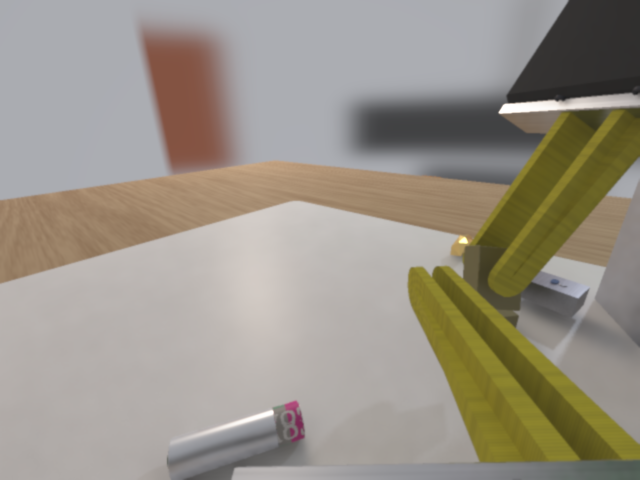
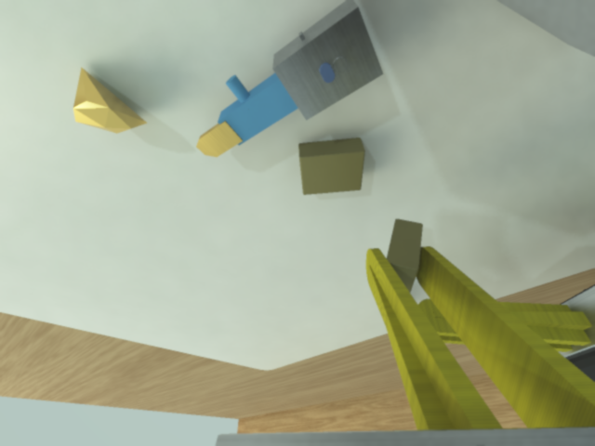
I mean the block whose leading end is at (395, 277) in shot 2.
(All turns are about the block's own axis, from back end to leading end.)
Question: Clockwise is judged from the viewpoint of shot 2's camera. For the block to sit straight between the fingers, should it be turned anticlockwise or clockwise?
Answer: Anticlockwise
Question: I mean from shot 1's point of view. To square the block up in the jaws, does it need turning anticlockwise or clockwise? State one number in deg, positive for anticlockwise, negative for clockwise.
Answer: -22.8
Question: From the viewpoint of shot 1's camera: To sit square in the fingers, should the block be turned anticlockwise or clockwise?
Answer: Clockwise
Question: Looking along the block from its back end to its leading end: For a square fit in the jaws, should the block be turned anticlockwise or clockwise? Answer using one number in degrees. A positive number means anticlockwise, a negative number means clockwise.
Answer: 22.8
